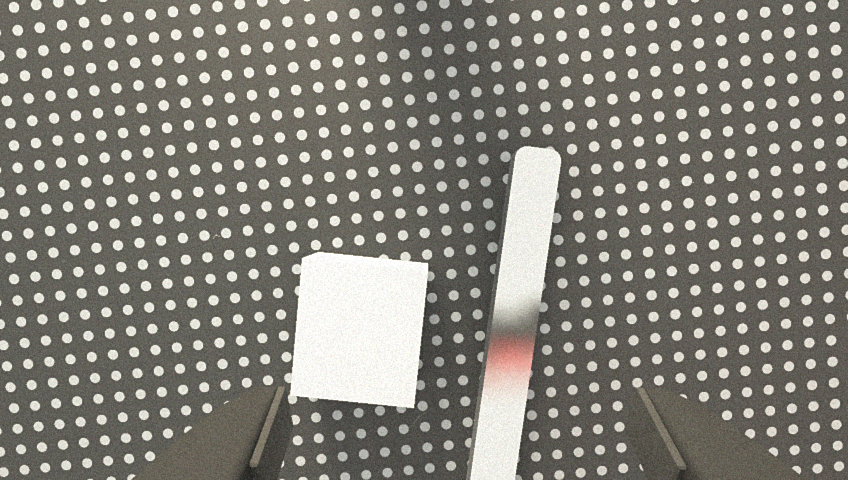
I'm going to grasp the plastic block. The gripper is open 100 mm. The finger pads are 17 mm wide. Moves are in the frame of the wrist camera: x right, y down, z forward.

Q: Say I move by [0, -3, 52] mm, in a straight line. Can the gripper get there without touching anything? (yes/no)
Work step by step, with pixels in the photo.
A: Path of the gripper's tip: [459, 407] to [450, 353]
Height above the table: 74 mm to 22 mm
After 43 mm, a finger hits the plastic block at [323, 375].
Answer: no

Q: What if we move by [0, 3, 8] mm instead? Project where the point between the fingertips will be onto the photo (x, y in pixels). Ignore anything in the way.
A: [457, 407]

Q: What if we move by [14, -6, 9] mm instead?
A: [500, 376]

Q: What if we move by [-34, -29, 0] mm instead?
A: [344, 309]
